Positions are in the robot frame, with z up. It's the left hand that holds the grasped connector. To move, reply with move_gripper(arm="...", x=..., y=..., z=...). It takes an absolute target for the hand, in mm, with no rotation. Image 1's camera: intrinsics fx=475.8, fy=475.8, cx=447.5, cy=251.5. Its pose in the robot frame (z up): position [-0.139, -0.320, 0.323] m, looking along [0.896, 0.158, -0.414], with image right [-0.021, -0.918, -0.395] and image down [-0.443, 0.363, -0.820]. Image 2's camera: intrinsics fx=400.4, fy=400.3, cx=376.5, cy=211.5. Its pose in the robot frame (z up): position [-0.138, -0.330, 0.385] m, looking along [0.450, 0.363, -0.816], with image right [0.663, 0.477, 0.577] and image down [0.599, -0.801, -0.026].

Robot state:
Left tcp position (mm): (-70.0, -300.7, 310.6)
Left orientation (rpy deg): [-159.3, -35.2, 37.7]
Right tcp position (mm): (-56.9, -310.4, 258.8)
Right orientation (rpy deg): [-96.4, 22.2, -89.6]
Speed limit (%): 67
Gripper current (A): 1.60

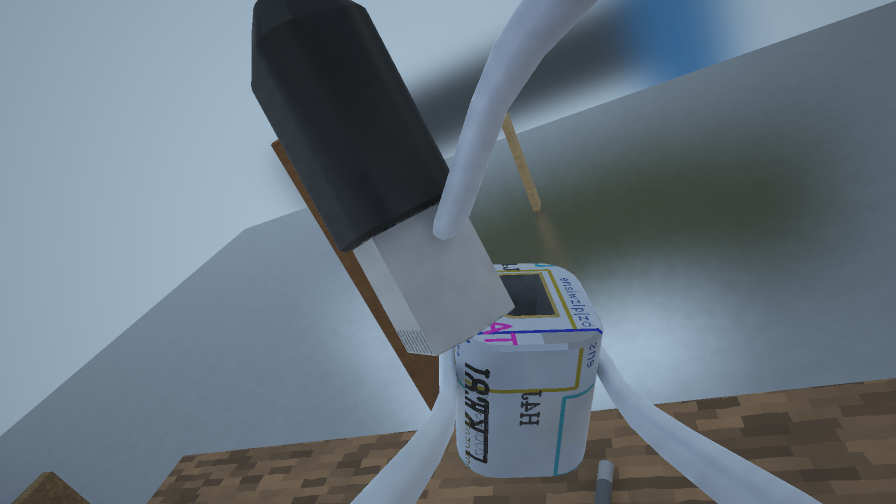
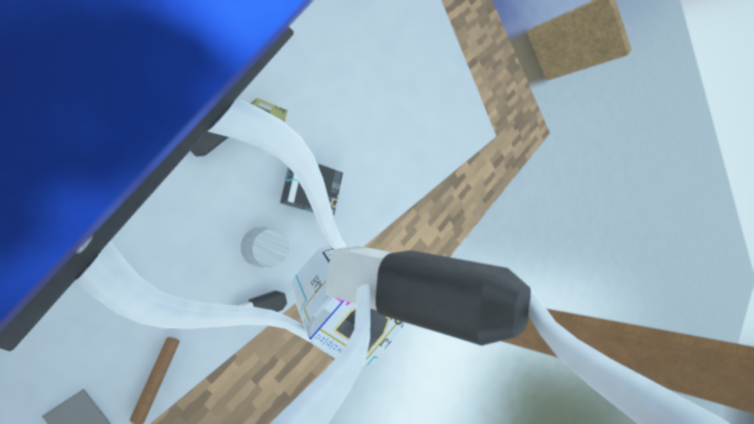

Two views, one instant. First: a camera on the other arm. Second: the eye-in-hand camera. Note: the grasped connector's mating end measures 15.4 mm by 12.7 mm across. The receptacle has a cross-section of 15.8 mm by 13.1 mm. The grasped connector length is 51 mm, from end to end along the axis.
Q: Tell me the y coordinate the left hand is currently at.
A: -300.7
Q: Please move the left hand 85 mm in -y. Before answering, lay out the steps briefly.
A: Now at (-70.0, -300.7, 310.6)
Move by (0.0, -85.0, 0.0)
x: -70.0 + 0.0 = -70.0
y: -300.7 - 85.0 = -385.7
z: 310.6 + 0.0 = 310.6
Answer: move_gripper(arm="left", x=-70.0, y=-385.7, z=310.6)
